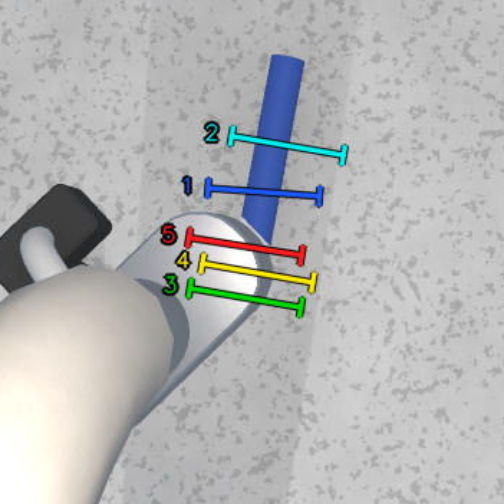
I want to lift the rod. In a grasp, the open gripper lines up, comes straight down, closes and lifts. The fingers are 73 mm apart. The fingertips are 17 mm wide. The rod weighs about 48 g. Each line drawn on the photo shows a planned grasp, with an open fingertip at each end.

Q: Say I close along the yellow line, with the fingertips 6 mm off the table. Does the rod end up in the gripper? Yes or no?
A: Yes
